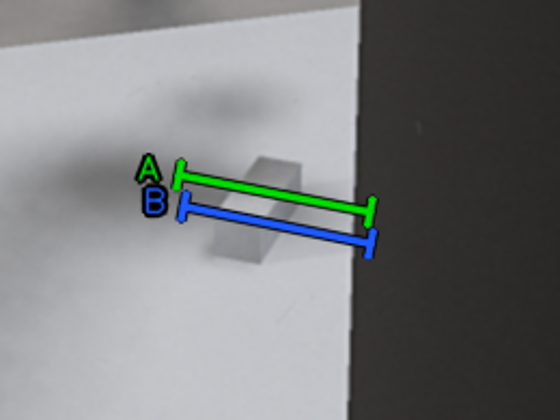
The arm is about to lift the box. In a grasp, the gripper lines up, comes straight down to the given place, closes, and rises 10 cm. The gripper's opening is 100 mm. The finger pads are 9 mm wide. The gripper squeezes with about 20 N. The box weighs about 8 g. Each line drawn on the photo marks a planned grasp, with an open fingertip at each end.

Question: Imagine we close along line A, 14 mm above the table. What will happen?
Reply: It's held firmly, and lifts cleanly.
